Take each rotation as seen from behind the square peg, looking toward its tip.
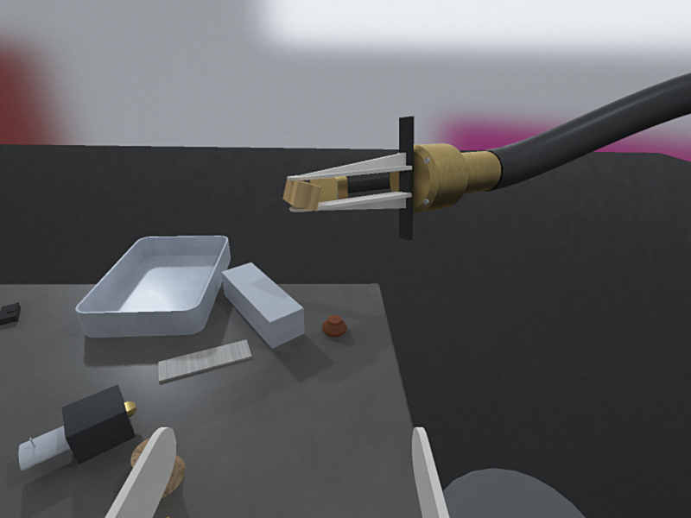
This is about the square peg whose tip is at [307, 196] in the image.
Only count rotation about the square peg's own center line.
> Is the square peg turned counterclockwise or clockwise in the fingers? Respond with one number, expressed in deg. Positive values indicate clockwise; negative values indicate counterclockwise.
-17
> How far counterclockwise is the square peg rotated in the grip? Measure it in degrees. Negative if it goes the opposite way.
17
